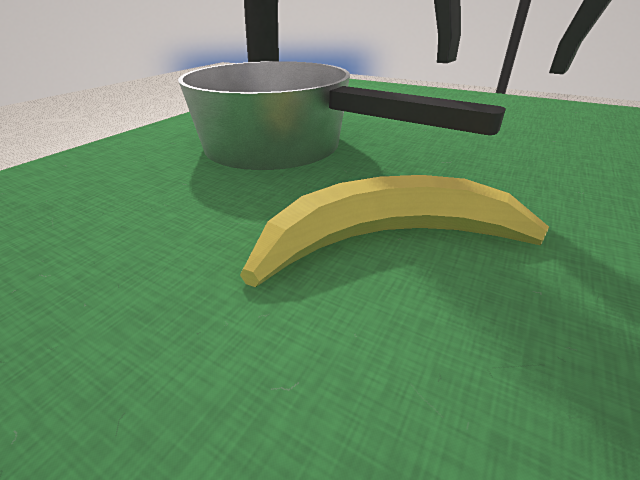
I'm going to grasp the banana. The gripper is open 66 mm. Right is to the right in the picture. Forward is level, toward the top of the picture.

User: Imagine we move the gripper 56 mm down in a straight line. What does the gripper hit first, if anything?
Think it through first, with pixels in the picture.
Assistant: Path of the gripper's tip: (498, 66) to (478, 144)
Height above the table: 82 mm to 26 mm
Nothing is in the way.
Answer: Nothing
